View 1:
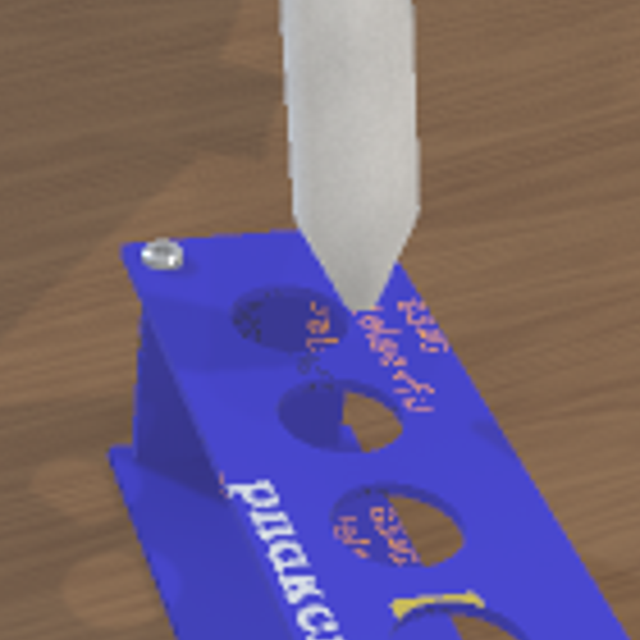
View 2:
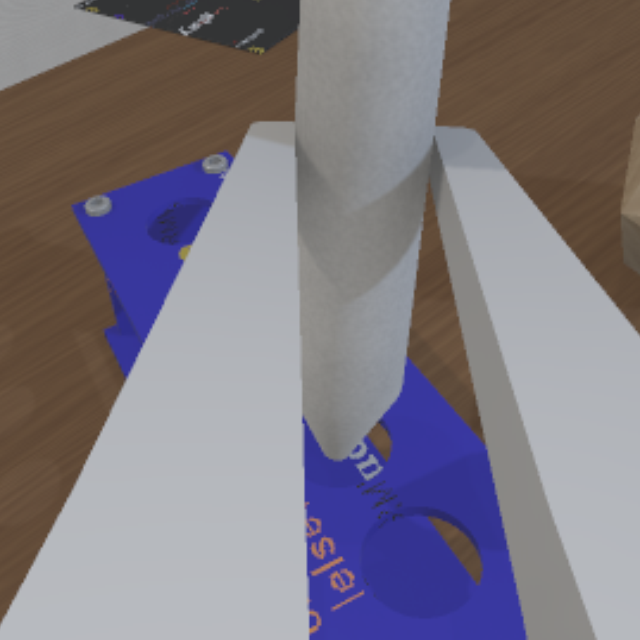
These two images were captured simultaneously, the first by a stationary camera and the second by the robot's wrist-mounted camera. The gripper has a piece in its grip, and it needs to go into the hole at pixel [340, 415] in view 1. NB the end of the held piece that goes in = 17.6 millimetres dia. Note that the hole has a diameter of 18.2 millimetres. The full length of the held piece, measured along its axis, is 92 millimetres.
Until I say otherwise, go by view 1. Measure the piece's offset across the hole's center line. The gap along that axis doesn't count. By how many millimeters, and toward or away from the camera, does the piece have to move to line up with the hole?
11.5 mm toward the camera.
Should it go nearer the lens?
Yes
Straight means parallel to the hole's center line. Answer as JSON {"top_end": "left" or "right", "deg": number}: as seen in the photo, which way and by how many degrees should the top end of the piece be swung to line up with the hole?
{"top_end": "right", "deg": 8.2}
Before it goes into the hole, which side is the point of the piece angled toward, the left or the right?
It's angled toward the right.
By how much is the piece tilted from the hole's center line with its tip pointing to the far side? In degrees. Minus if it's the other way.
0.0
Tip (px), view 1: [360, 303]
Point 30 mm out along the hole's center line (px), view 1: [362, 240]
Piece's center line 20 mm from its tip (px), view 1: [354, 185]
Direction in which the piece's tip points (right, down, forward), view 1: [0.15, 0.86, 0.49]
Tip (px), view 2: [336, 448]
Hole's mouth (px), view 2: [338, 442]
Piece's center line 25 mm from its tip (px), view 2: [346, 325]
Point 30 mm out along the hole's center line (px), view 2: [323, 309]
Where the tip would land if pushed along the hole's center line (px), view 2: [342, 500]
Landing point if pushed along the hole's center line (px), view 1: [352, 370]
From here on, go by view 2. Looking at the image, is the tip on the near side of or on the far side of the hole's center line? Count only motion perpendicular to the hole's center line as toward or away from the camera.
Near side
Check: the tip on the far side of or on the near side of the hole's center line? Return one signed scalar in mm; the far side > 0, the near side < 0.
-11.5
